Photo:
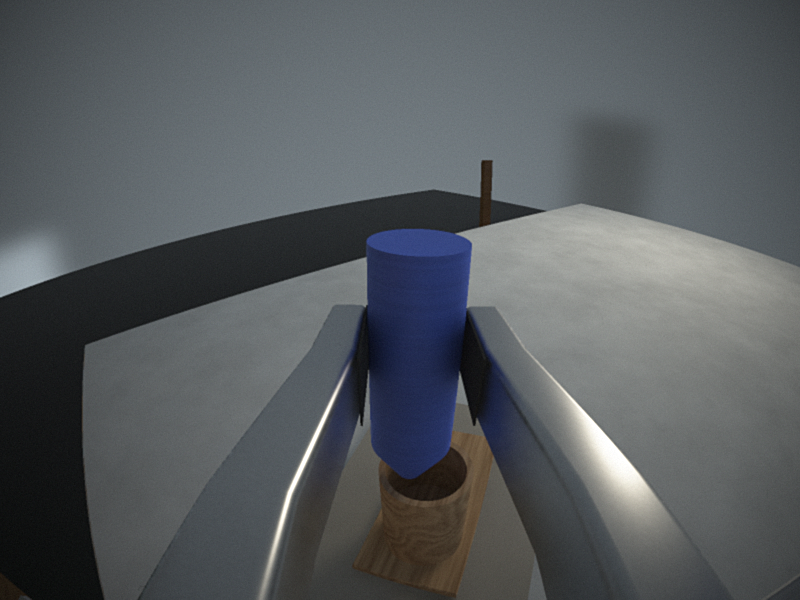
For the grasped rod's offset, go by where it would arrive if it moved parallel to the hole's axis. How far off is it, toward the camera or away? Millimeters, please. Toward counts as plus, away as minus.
+1.9 mm
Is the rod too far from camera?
No
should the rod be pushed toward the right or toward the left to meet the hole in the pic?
toward the right
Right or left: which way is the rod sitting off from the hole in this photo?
left
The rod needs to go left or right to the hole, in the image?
Right
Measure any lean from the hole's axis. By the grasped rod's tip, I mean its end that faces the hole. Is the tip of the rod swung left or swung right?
It's swung left.
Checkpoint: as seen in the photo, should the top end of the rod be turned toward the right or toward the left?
left
